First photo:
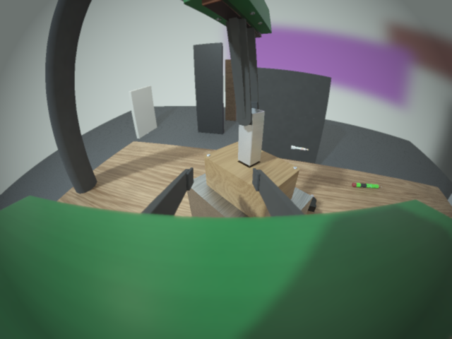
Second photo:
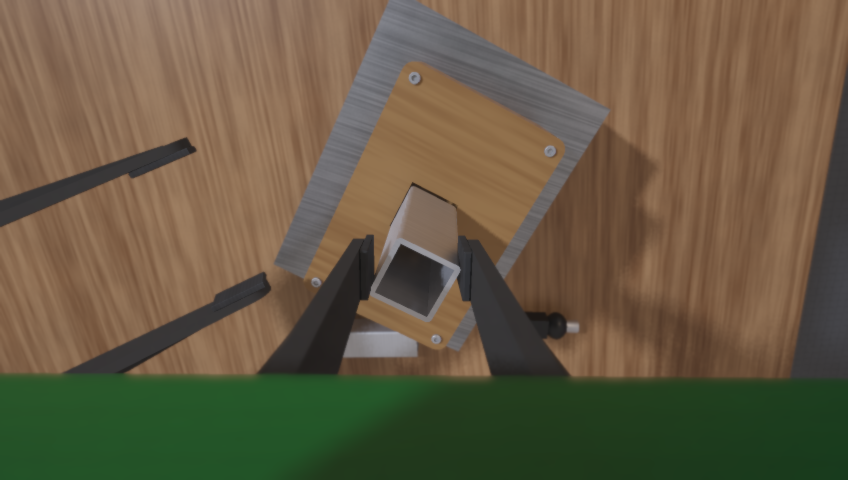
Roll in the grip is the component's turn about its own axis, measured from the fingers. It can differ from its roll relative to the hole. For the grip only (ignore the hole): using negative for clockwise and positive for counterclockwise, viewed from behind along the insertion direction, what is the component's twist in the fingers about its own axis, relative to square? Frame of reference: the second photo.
-26°
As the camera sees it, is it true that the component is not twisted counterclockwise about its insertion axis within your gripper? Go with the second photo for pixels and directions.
Yes
